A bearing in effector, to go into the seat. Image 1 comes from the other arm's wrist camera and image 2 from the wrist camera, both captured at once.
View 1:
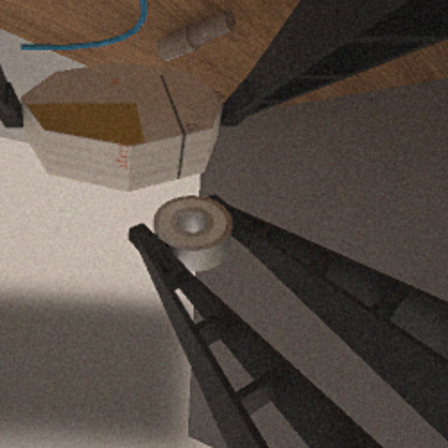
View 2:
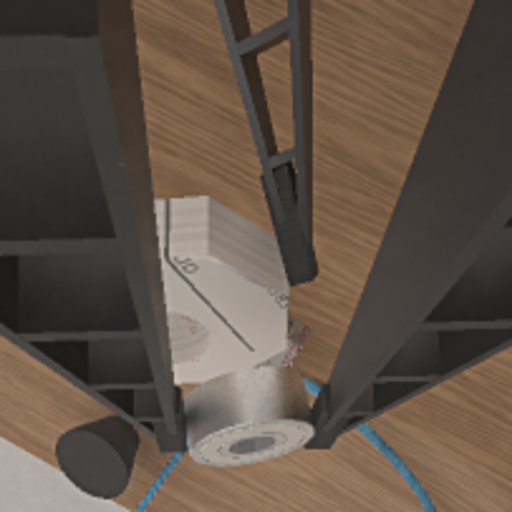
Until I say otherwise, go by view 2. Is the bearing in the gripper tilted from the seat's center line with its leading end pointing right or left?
Left

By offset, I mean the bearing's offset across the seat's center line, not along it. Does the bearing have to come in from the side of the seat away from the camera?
No

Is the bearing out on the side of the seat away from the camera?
No
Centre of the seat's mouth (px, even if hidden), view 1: (106, 136)
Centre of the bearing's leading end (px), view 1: (191, 221)
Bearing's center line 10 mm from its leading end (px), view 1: (191, 238)
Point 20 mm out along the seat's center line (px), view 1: (105, 179)
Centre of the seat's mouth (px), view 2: (159, 340)
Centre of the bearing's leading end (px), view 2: (243, 397)
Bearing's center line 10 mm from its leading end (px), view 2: (250, 434)
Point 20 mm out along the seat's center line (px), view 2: (158, 401)
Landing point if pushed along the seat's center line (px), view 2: (241, 283)
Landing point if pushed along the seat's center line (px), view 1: (203, 153)
